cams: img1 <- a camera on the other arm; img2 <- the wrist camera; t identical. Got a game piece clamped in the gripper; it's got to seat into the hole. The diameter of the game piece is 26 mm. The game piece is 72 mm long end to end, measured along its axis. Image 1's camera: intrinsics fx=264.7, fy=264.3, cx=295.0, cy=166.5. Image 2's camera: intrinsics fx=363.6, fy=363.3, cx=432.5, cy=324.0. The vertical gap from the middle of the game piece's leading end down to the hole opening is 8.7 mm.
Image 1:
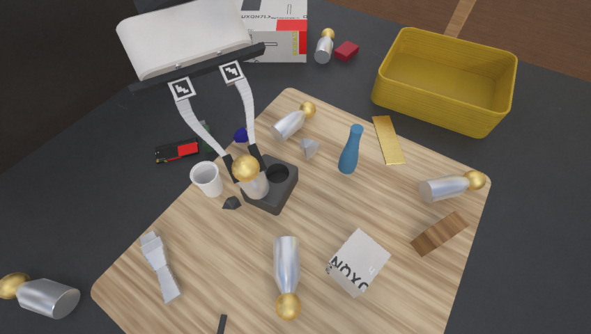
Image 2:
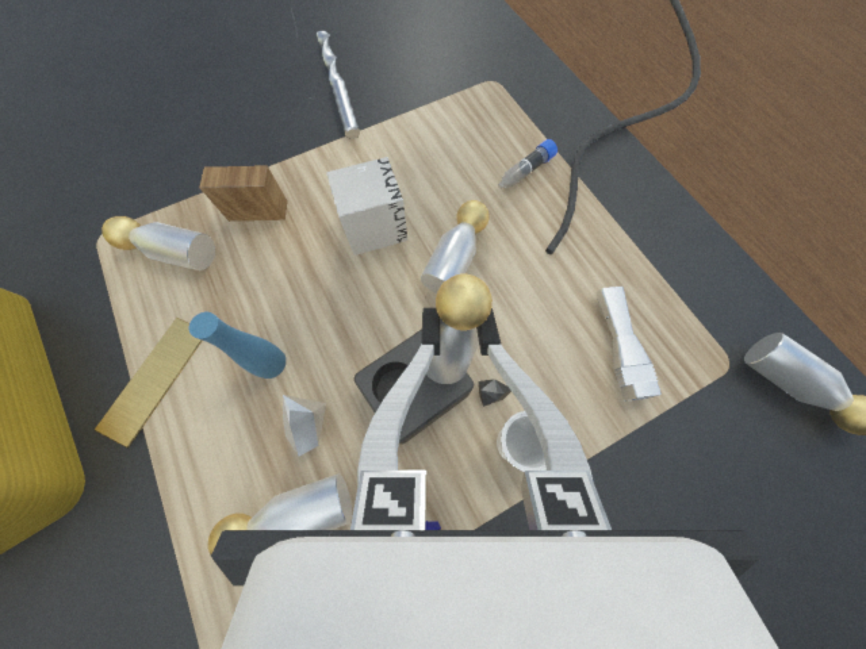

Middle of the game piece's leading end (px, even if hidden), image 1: (257, 187)
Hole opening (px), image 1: (277, 173)
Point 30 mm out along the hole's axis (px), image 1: (275, 158)
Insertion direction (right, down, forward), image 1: [0.02, 0.53, 0.85]
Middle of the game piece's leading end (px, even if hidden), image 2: (445, 362)
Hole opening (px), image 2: (394, 384)
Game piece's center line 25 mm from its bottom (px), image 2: (451, 341)
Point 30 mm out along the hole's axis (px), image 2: (388, 372)
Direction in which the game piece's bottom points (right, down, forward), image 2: [-0.10, 0.50, 0.86]
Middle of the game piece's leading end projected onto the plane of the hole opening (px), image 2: (444, 366)
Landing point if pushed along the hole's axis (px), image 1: (258, 191)

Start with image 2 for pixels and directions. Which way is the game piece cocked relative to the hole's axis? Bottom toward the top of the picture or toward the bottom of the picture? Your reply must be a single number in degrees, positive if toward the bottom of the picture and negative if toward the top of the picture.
10.5

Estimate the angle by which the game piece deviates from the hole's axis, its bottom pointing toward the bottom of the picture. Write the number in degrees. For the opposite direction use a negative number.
10.5

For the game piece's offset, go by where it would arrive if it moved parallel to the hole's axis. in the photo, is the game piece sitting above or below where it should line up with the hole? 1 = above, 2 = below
1

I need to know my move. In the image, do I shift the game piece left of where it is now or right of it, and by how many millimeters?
Left of it, 28.4 mm

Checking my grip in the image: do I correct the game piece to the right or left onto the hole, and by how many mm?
Left, 28.4 mm

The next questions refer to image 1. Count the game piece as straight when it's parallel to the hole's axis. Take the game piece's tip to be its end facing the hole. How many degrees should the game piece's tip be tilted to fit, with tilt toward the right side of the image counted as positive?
-3.0°

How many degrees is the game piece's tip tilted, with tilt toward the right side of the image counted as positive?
3.0°
